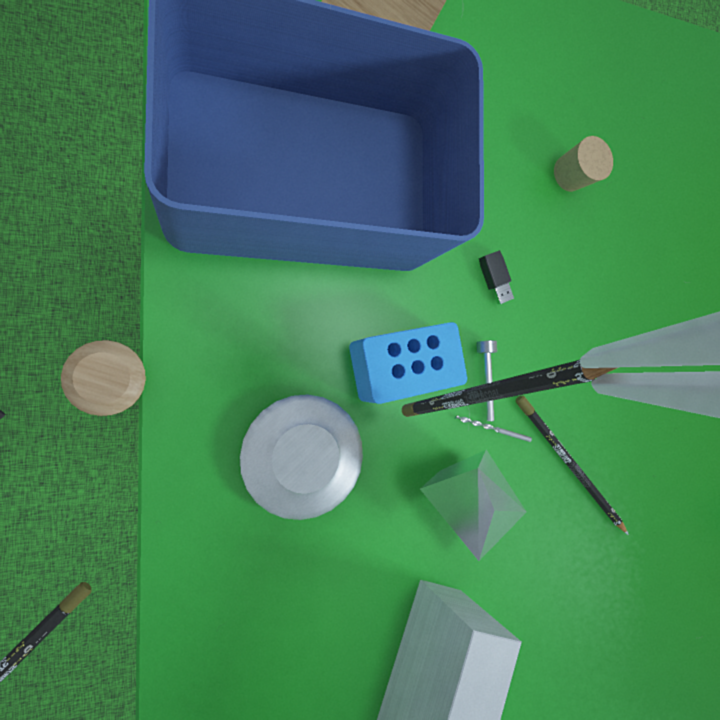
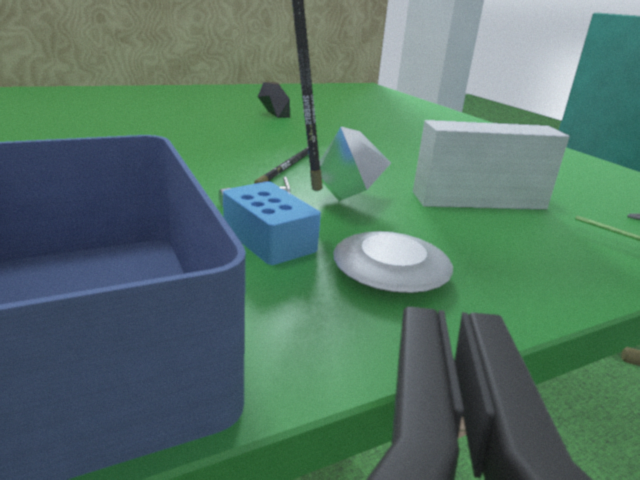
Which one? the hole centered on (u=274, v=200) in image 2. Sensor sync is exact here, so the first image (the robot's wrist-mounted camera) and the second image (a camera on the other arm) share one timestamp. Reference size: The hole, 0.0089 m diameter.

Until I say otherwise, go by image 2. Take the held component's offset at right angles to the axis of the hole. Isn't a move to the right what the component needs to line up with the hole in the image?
No

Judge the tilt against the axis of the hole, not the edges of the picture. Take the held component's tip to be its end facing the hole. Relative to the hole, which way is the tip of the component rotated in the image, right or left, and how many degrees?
Right, 10 degrees

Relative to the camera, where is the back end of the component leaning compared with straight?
Toward the camera

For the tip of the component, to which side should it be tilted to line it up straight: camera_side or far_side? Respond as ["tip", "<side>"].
["tip", "camera_side"]
